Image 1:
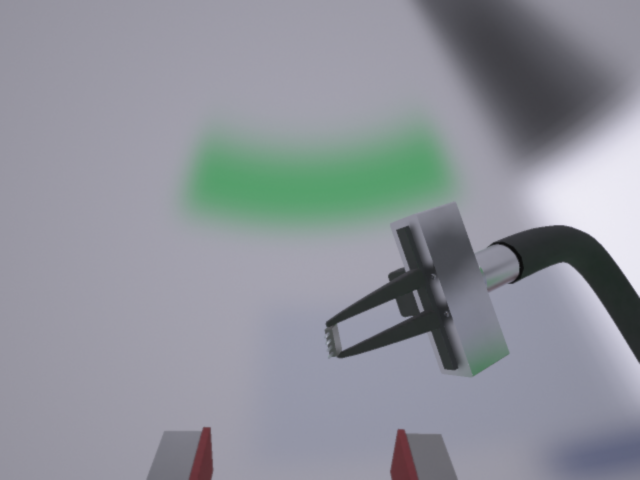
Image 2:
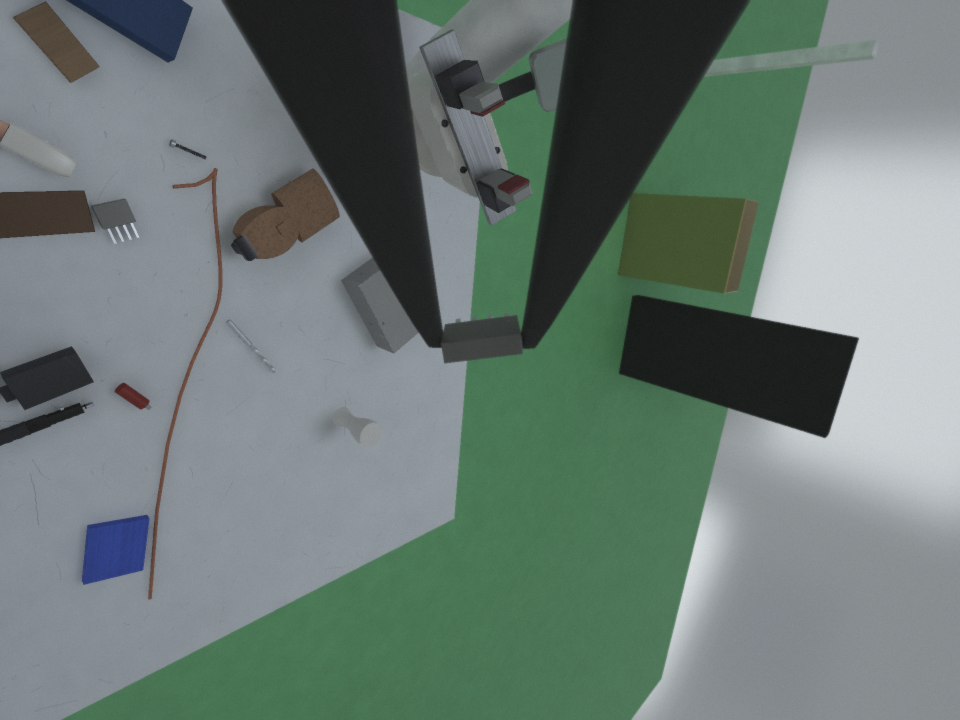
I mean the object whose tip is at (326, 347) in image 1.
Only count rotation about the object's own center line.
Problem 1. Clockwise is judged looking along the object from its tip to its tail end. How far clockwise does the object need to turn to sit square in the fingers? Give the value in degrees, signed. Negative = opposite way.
-7.9

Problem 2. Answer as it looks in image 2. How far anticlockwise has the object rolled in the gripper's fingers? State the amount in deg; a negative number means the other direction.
+7.9

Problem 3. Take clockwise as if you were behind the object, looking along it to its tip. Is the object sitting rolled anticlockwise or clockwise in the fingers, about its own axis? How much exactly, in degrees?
Anticlockwise, 7.9°

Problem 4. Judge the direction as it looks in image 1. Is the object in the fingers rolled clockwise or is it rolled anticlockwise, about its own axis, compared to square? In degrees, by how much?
Clockwise, 7.9°
